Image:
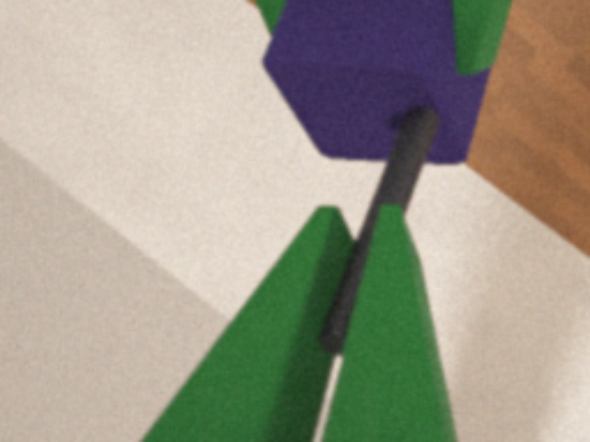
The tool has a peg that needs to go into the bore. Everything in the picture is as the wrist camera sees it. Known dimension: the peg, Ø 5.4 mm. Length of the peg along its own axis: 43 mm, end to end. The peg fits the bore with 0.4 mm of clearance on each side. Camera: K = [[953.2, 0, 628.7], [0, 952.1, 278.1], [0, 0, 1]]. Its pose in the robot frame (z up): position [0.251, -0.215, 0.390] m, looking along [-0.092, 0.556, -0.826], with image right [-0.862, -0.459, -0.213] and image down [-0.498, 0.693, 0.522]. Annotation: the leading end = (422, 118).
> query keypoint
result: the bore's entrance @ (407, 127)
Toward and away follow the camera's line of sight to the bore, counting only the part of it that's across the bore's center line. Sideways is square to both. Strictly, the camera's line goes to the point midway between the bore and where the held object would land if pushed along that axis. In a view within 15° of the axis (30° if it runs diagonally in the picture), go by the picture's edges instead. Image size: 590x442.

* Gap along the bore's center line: 0.001 m
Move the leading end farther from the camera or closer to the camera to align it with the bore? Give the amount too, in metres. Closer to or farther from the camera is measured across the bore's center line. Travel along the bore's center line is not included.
Farther, 0.006 m
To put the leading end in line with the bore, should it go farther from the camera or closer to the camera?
Farther
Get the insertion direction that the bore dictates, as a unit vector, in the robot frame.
[0.27, -0.40, -0.87]
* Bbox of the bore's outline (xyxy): [388, 115, 425, 138]
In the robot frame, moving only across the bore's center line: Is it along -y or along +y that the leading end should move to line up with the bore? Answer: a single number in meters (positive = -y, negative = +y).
-0.005
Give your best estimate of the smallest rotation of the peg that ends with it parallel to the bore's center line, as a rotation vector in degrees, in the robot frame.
[-7, -3, -1]
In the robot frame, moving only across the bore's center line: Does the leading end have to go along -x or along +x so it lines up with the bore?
+x
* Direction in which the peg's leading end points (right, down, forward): [0.14, -0.80, 0.59]
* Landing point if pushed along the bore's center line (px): (424, 112)
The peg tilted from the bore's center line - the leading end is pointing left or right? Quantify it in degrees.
Right, 3°
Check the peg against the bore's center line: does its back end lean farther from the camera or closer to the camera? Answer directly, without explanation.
Closer
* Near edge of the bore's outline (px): (410, 116)
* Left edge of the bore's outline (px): (388, 120)
